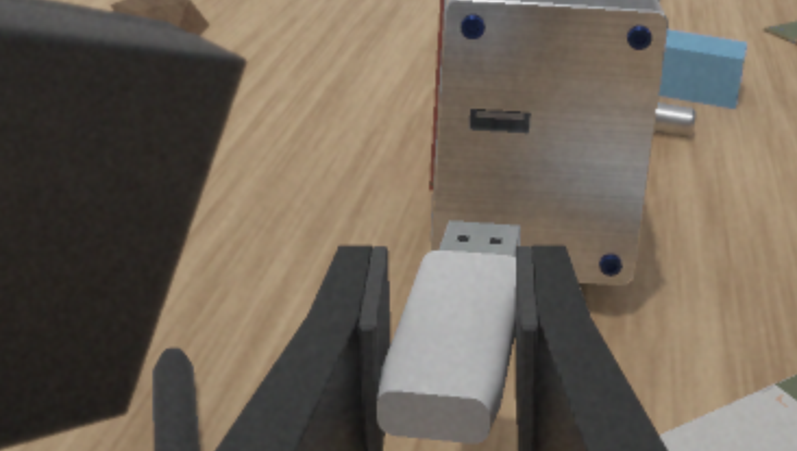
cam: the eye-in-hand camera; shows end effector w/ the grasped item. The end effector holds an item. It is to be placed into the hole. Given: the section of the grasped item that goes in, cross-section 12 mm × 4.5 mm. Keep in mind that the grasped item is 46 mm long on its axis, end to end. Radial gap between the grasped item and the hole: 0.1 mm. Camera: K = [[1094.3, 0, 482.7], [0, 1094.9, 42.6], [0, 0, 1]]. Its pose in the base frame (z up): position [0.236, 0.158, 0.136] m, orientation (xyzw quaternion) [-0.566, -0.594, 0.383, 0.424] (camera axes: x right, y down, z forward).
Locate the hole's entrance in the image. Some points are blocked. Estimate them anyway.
(499, 121)
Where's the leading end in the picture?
(484, 234)
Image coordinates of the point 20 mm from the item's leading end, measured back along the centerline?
(465, 301)
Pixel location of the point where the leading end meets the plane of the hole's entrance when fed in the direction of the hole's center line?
(484, 126)
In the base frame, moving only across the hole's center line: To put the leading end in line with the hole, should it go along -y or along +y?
+y
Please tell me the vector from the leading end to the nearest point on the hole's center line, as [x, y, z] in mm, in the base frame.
[0.0, 3.0, 1.4]
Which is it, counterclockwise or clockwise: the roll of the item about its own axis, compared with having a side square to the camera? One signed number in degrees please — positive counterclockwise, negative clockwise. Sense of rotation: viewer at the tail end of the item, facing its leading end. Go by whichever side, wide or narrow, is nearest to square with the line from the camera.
+14
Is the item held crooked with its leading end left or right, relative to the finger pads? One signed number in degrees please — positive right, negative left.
+8
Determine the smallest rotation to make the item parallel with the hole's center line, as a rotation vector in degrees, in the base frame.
[0, 0, 8]
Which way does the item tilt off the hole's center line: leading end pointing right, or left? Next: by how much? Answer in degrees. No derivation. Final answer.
8° right
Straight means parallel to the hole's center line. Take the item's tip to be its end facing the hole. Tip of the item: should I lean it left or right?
Left.
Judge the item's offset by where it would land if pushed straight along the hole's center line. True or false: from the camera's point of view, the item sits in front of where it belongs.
False
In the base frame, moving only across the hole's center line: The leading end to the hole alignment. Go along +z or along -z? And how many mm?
1.4 mm +z
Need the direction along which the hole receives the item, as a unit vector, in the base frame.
[-1.00, 0.00, 0.00]
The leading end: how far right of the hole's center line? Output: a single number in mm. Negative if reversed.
-3.2
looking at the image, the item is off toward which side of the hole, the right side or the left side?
the left side
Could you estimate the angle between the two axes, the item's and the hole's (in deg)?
8
